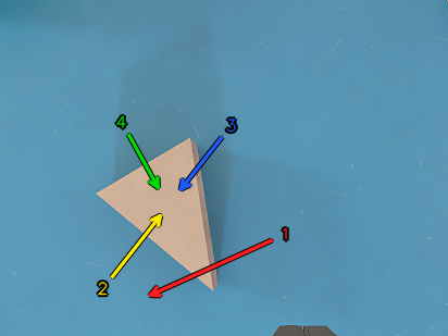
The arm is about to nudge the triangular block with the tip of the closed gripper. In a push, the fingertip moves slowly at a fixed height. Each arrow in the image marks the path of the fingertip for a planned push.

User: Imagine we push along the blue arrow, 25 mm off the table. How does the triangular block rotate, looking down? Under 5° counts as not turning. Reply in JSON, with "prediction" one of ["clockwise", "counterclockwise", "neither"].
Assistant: {"prediction": "counterclockwise"}
